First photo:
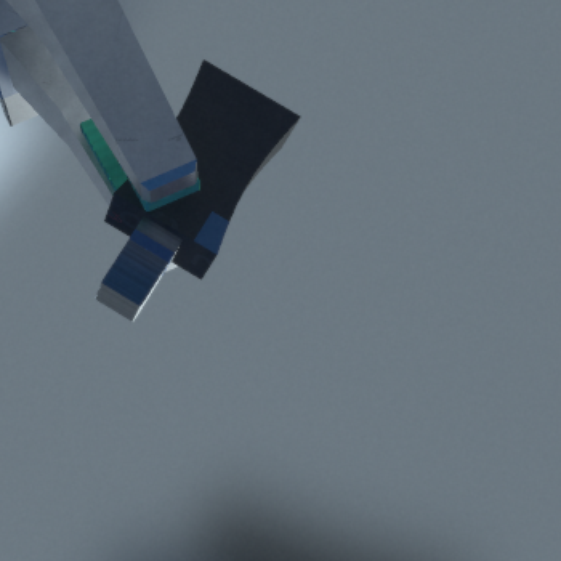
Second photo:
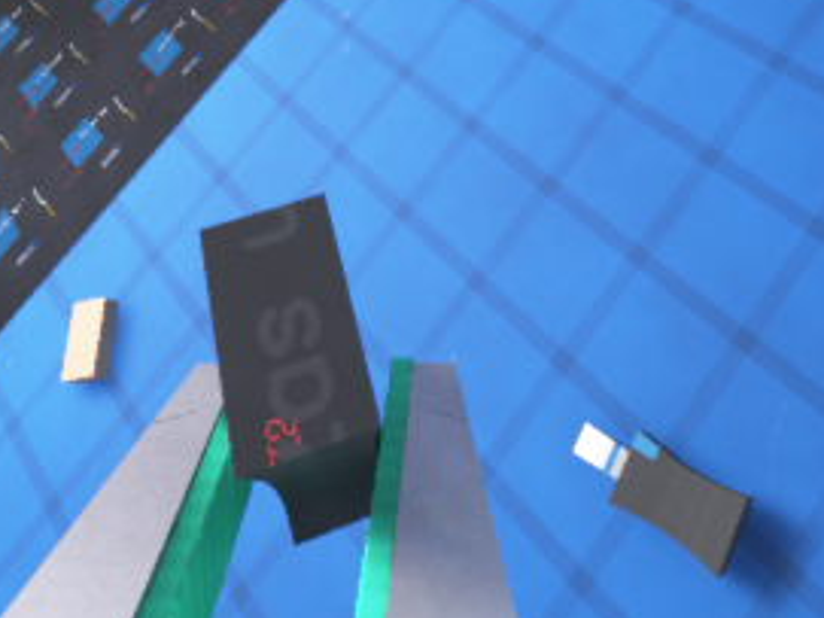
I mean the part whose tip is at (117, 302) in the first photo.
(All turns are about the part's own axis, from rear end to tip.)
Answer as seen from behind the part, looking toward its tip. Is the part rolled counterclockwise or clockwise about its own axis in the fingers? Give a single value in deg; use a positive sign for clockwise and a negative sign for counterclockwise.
-19

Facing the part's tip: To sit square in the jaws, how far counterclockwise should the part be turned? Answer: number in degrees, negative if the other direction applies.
+19

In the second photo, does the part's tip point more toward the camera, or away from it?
Away
